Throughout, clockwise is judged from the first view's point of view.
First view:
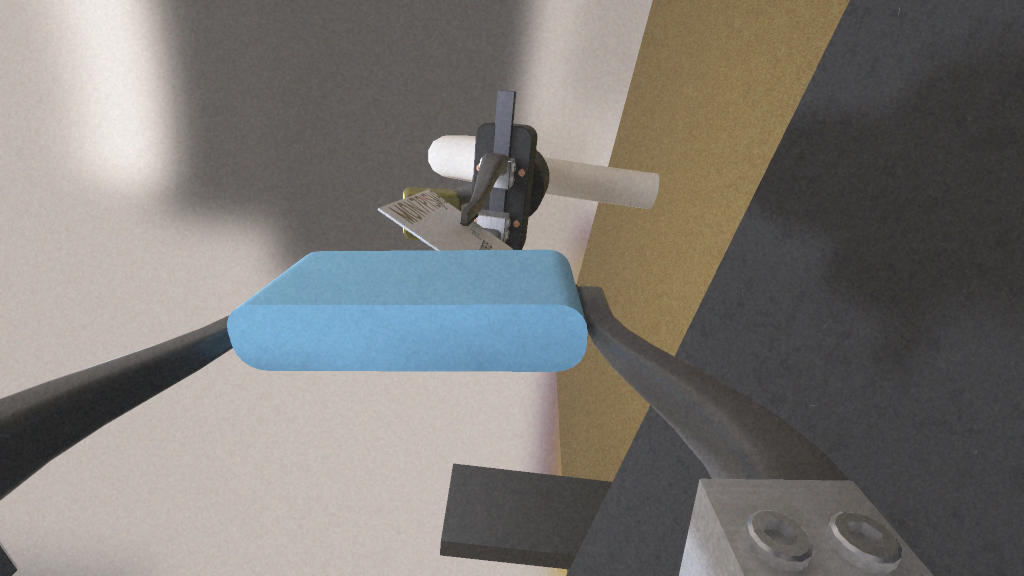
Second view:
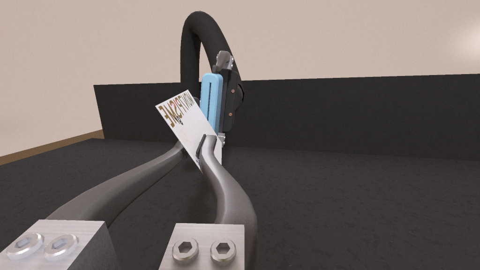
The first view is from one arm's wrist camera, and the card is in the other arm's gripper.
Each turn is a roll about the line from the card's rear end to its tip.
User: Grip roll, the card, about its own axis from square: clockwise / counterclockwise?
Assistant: clockwise
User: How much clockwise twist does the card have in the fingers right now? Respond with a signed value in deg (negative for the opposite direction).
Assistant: +30.1
